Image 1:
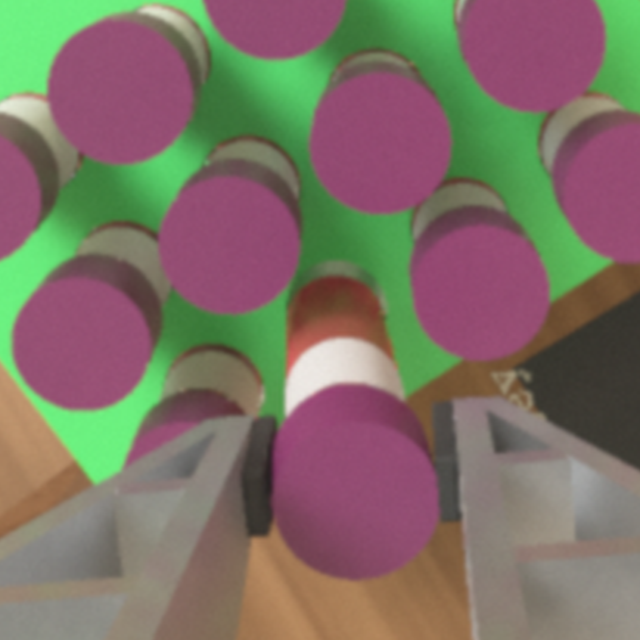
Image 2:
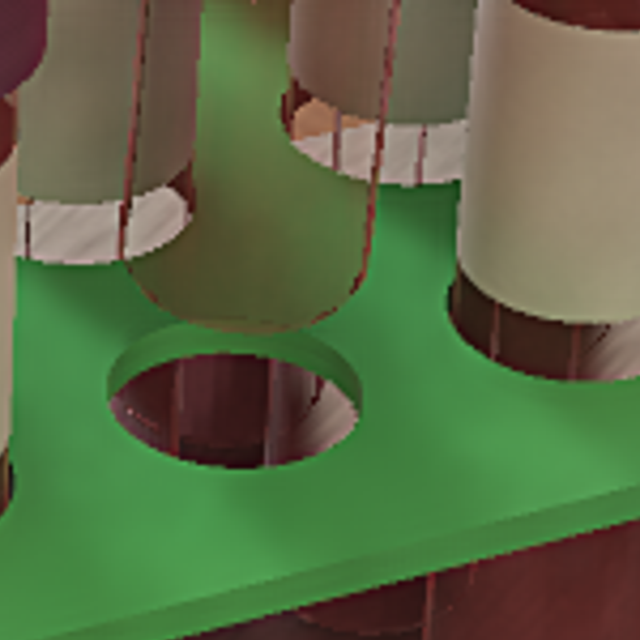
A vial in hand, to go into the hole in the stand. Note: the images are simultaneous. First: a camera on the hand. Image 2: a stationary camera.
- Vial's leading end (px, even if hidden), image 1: (335, 321)
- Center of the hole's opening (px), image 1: (336, 310)
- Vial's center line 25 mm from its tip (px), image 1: (341, 374)
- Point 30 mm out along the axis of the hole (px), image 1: (333, 372)
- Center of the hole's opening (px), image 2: (234, 392)
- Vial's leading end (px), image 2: (242, 269)
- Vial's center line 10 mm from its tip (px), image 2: (260, 94)
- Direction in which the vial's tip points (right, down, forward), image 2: [-0.07, 0.70, 0.71]
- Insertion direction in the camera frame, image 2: [-0.03, 0.70, 0.71]
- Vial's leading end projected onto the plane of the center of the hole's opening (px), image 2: (235, 389)
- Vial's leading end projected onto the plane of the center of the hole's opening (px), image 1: (336, 308)
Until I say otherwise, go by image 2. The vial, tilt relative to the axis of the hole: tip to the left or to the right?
Left
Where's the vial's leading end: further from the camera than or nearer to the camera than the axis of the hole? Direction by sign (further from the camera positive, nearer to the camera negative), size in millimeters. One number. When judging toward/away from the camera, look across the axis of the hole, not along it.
0.2
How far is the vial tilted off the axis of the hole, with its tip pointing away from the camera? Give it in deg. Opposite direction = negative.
0.0
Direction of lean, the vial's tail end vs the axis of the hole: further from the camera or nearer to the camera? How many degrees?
0.0 degrees
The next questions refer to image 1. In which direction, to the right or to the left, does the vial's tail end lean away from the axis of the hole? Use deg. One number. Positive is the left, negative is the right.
-2.2
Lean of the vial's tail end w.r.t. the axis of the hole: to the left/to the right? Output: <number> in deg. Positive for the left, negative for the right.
-2.2
